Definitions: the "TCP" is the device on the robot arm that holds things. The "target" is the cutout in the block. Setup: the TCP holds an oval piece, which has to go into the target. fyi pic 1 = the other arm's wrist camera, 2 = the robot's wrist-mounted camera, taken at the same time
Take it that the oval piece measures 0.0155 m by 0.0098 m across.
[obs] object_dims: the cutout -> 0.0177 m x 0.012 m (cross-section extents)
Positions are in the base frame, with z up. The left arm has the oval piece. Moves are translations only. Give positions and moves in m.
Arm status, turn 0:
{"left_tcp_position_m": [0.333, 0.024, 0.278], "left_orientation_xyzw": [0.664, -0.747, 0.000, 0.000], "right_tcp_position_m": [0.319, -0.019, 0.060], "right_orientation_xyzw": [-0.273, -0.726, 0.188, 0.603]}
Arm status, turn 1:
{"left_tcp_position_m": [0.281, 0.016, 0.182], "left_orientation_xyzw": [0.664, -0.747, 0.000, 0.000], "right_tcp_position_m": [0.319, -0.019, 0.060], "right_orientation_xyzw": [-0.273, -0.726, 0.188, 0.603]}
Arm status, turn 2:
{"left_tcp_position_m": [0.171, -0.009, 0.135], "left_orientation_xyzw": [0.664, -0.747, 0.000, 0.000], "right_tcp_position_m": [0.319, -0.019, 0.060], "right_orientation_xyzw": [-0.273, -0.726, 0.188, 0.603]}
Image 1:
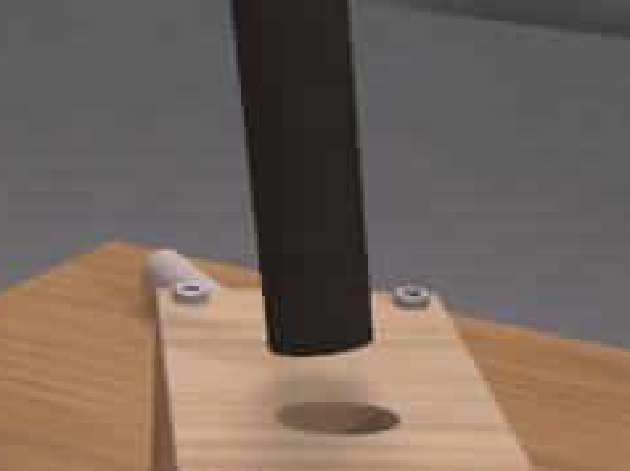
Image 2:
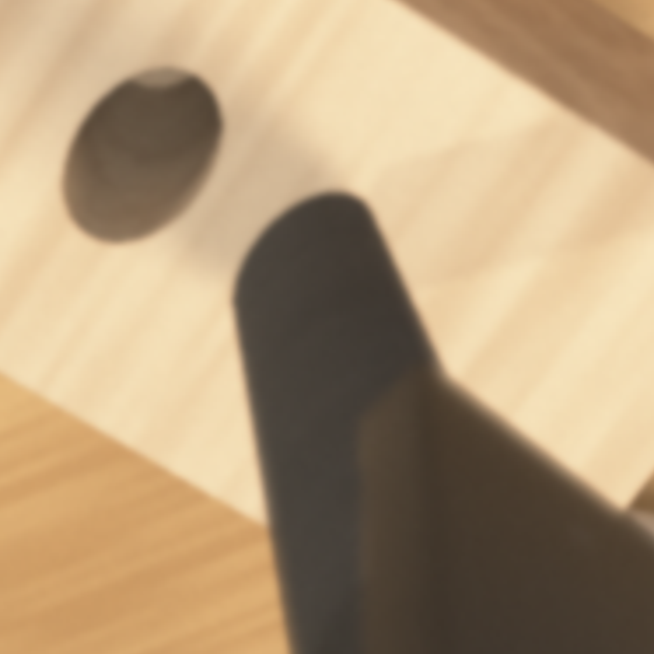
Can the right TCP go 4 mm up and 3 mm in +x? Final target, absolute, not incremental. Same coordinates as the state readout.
[0.322, -0.019, 0.064]

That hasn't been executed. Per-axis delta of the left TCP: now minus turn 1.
[-0.110, -0.025, -0.047]
